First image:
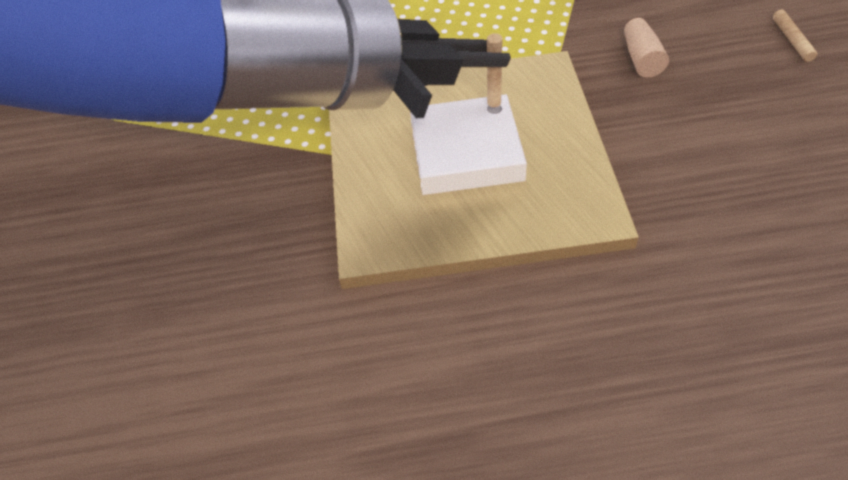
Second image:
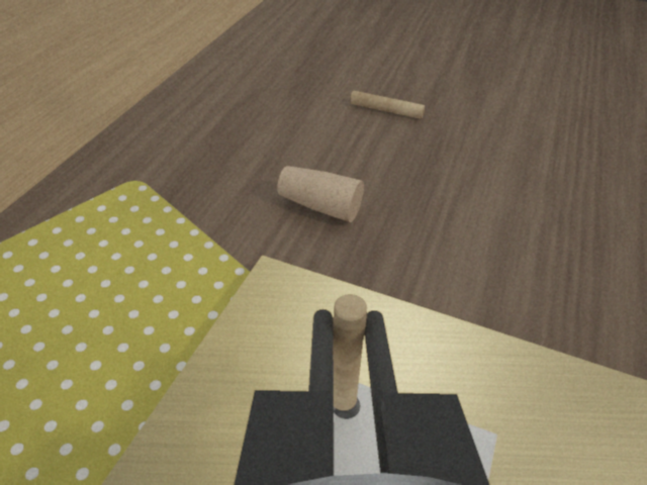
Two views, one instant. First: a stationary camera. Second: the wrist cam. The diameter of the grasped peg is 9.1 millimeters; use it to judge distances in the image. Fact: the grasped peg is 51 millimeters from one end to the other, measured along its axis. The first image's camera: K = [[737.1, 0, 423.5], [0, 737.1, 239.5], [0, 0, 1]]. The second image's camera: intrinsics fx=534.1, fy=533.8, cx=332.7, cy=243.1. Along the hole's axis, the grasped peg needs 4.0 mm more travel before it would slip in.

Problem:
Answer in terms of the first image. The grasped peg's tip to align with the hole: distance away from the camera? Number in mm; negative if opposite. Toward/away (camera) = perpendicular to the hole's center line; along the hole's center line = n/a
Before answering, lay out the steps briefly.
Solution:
The first image: lower end at (494, 102), hole at (494, 108)
The second image: lower end at (343, 398), hole at (346, 405)
Let g be the gap along the axis, d the offset away from the first image's camera, and s the offset to the right in the first image
s ≈ -0.2 mm
In the first image it looks 3.7 mm out along the axis: 0.74 g + 0.67 d = 3.7
In the second image it looks -1.1 mm across the axis (right is positive): -0.89 d + 0.46 s = -1.1
Solving: g = 4.0 mm, d = 1.1 mm
=> -1.1
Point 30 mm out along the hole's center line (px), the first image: (494, 72)
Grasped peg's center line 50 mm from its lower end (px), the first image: (494, 38)
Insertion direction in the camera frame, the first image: [0.07, 0.61, 0.79]
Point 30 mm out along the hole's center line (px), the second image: (350, 357)
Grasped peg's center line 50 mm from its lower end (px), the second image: (350, 307)
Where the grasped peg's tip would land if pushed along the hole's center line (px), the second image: (342, 404)
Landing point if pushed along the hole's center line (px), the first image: (494, 107)
